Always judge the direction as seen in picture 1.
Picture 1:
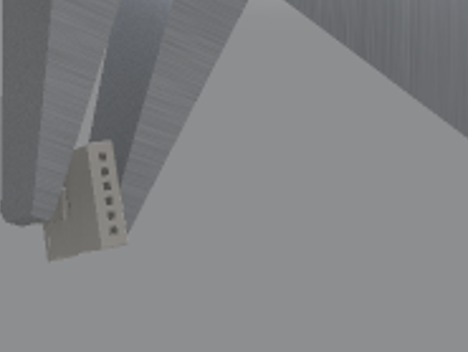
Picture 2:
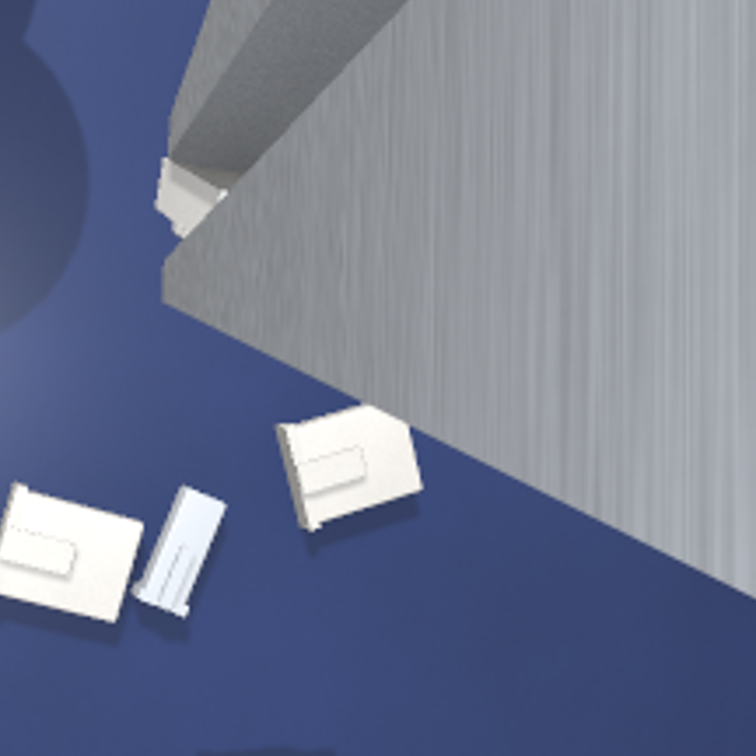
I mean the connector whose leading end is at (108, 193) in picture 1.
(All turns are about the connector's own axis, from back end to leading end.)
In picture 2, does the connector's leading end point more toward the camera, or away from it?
away

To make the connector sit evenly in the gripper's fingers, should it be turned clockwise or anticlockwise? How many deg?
clockwise, 24.2°
